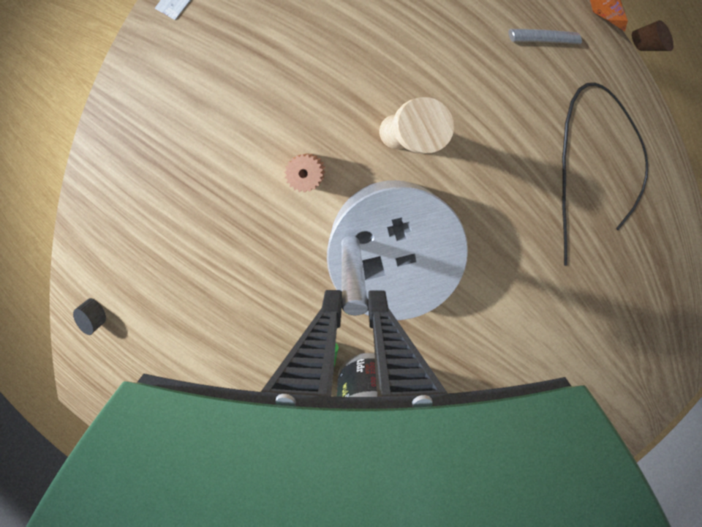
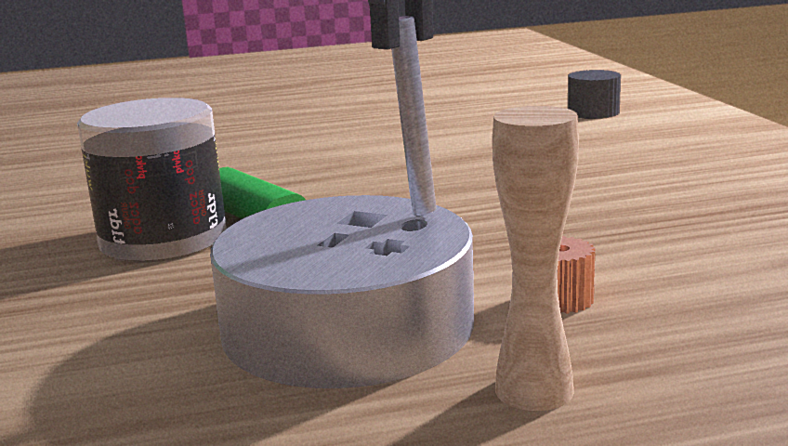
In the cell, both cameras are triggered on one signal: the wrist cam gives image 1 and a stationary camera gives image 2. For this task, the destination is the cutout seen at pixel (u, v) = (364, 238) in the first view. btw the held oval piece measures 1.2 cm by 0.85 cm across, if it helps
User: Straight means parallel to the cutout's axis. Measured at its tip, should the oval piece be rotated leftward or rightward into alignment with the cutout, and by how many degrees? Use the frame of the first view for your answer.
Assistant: Rightward, 3°
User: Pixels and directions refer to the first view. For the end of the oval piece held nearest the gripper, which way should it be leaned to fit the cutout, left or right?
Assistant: left
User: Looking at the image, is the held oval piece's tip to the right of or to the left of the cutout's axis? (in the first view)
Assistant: Left
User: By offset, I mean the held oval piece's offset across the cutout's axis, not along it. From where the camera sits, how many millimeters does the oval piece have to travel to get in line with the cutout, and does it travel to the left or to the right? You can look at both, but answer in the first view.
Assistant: 9.3 mm, to the right
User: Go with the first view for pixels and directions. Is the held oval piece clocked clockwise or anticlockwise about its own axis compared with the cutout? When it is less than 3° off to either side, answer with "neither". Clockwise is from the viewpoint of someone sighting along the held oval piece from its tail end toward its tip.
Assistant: Clockwise
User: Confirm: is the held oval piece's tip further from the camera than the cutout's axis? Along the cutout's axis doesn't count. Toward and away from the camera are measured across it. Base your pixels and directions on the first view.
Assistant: Yes
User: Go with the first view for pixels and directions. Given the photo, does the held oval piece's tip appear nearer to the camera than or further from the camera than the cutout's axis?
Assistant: Further
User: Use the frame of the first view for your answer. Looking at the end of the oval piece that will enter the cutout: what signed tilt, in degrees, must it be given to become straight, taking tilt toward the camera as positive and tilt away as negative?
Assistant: -4°
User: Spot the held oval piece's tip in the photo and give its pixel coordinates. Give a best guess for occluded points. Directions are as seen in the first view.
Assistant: (350, 241)
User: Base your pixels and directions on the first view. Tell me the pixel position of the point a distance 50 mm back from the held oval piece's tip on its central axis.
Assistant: (353, 277)
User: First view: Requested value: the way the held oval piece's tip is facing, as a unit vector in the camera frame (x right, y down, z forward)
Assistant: [-0.01, -0.44, 0.90]
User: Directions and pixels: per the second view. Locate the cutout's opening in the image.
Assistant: (413, 225)
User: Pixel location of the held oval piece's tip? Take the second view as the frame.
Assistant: (424, 211)
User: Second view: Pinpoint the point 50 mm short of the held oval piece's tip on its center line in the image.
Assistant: (409, 92)
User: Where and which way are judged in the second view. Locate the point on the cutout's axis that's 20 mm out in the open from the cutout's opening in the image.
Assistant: (411, 177)
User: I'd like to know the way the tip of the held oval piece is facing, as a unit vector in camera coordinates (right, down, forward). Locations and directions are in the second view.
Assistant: [0.13, 0.93, 0.34]
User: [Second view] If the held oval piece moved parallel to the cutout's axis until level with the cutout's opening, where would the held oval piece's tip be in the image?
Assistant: (424, 217)
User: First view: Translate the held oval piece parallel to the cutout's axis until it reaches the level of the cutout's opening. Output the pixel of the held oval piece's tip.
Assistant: (350, 240)
